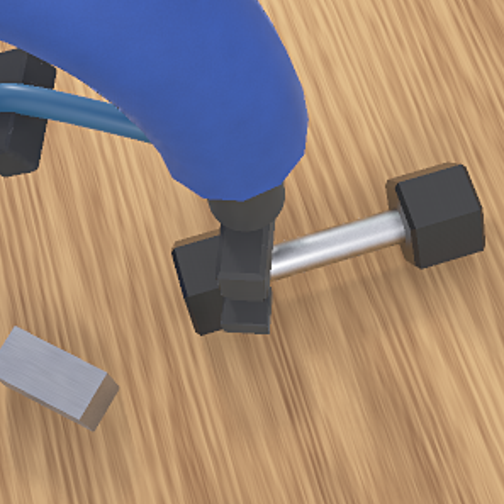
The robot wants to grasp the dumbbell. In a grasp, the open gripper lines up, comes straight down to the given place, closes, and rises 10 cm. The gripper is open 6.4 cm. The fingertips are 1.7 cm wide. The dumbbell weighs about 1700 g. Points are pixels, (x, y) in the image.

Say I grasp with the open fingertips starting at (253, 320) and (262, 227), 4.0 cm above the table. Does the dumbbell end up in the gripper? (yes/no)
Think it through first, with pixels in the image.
Way in: clear.
The fingers overlap it by 2.0 cm from their tips.
They meet a corner or a slope.
That's too steep for friction to hold.
Answer: no
